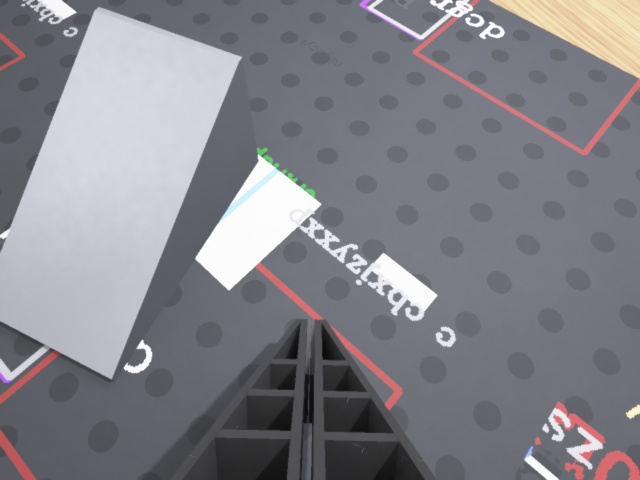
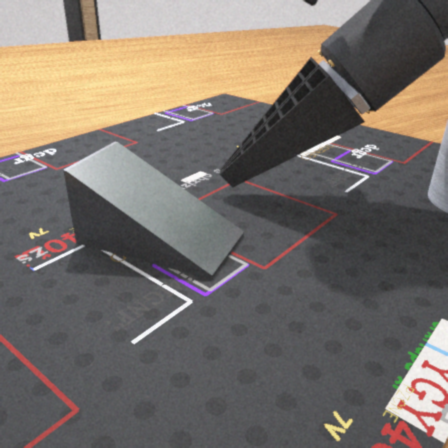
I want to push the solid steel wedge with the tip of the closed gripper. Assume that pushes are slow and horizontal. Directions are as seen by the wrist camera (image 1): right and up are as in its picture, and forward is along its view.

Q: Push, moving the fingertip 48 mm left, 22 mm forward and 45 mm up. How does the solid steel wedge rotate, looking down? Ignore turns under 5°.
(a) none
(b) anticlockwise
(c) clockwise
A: a
